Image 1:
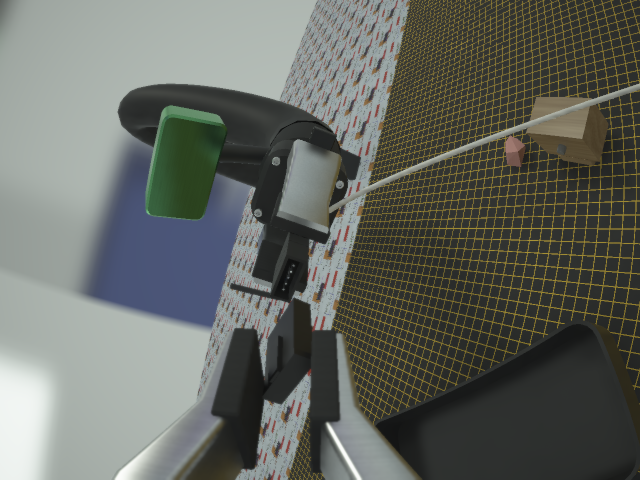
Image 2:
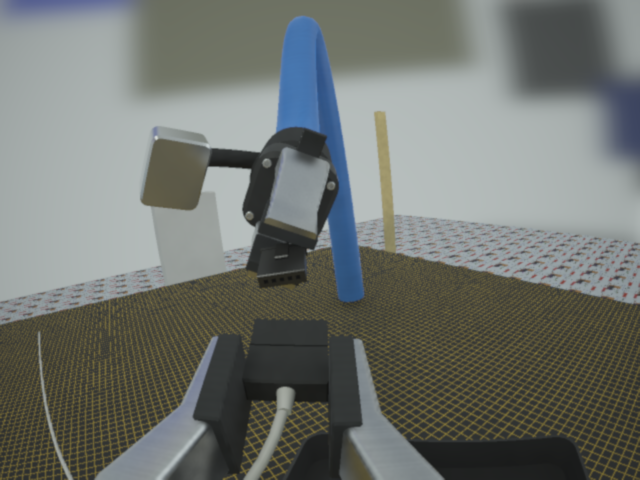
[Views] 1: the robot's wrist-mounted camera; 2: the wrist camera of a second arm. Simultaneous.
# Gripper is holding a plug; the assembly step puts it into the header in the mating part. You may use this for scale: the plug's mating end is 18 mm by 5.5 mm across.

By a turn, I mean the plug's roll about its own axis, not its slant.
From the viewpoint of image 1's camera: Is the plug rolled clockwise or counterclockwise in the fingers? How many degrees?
Clockwise, 29.1°

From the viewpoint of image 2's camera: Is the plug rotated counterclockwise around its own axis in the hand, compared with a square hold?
Yes

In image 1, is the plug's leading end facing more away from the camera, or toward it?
Away

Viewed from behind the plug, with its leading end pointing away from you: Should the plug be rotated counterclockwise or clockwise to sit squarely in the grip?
Counterclockwise
